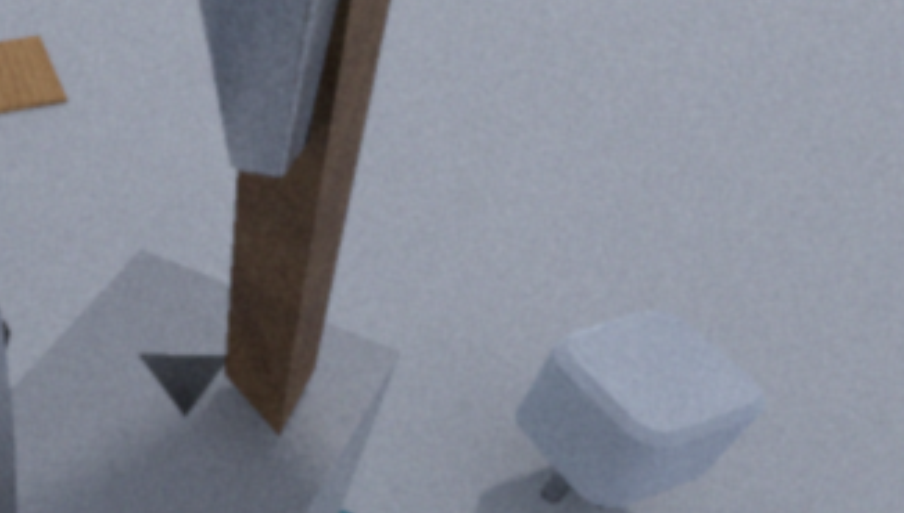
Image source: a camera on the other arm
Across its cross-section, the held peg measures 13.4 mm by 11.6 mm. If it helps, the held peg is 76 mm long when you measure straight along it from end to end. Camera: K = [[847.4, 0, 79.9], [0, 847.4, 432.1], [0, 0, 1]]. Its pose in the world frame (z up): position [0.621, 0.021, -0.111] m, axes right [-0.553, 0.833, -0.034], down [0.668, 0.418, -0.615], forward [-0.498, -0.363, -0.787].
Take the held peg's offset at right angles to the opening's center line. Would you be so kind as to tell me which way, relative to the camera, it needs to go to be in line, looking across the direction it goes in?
Away from the camera

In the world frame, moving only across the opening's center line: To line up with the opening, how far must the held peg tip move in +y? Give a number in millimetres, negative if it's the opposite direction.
-13

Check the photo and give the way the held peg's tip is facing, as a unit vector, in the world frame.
[-0.09, 0.02, -1.00]

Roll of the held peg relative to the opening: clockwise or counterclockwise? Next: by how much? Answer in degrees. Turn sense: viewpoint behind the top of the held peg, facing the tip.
Counterclockwise, 3°

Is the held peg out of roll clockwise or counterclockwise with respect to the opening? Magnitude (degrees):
Counterclockwise, 3°

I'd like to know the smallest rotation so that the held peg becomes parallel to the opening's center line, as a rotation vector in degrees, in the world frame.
[-1, -5, 0]

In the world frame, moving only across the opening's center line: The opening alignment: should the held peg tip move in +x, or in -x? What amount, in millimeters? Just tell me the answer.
+x, 2 mm

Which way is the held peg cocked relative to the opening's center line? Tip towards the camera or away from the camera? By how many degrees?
Away, 5°

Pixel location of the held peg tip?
x=272, y=392

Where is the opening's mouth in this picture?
x=184, y=374

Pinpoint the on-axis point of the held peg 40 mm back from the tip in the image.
x=304, y=170

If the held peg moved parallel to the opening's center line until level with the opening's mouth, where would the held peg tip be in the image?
x=270, y=400

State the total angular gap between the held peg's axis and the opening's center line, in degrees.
6°
